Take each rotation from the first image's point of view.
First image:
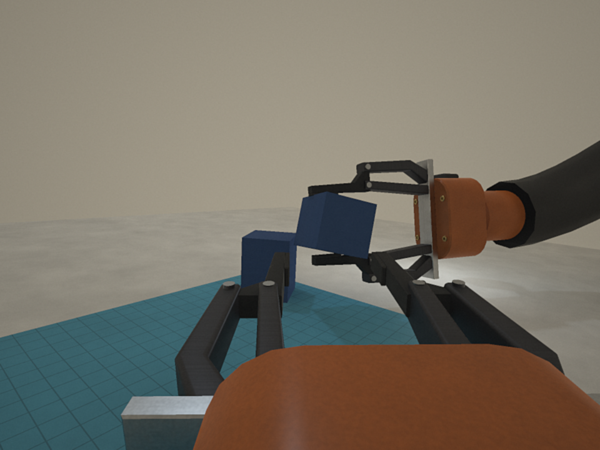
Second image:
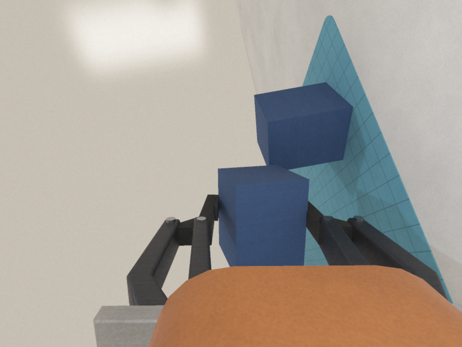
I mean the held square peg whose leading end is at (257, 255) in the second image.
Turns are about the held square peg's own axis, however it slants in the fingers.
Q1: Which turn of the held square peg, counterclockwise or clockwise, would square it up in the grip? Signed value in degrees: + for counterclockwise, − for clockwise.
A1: 14.7
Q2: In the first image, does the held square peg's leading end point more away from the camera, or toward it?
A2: Toward
